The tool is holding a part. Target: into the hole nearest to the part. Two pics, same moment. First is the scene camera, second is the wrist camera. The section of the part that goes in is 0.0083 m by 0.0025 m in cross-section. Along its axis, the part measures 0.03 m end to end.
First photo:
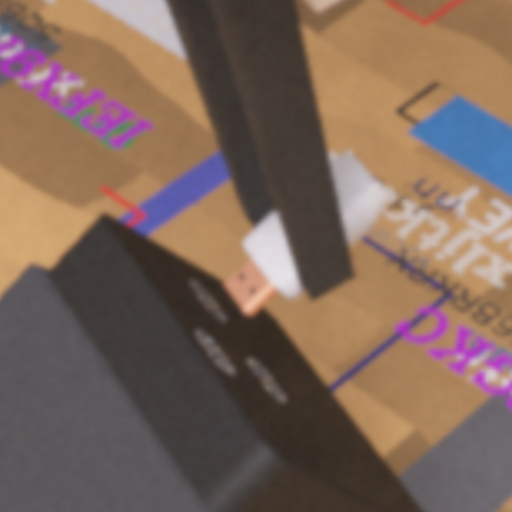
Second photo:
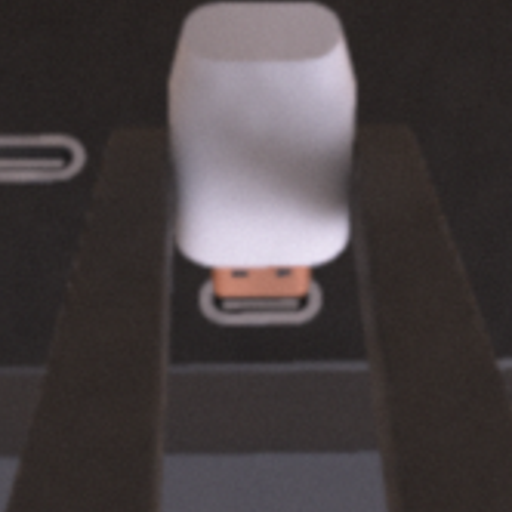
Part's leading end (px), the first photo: (236, 300)
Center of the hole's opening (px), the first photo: (214, 352)
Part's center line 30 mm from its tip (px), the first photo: (368, 176)
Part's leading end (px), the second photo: (261, 286)
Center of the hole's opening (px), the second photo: (260, 298)
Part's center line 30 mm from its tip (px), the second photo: (262, 35)
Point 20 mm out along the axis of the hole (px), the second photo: (261, 162)
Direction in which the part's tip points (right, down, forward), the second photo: [0.00, 0.76, 0.65]
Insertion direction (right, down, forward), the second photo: [0.00, 0.71, 0.71]
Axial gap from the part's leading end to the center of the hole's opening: 9.9 mm
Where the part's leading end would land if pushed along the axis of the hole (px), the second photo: (260, 350)
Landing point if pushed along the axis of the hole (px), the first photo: (196, 342)
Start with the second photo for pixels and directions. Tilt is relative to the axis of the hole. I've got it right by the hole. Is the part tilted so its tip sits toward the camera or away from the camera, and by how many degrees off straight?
Tip toward the camera, 4°
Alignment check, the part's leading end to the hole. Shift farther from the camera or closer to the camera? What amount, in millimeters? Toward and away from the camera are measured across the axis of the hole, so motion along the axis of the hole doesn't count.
Farther, 5.3 mm
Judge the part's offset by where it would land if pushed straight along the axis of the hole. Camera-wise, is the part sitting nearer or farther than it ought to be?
nearer
